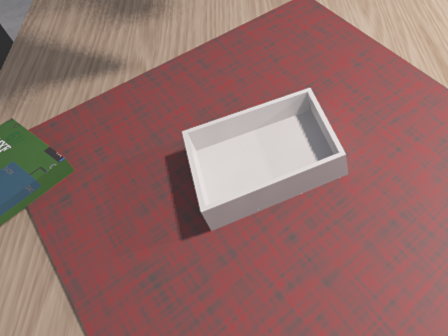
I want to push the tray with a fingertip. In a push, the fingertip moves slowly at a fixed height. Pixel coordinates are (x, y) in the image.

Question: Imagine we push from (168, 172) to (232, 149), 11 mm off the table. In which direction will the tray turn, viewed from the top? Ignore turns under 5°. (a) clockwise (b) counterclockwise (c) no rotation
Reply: a
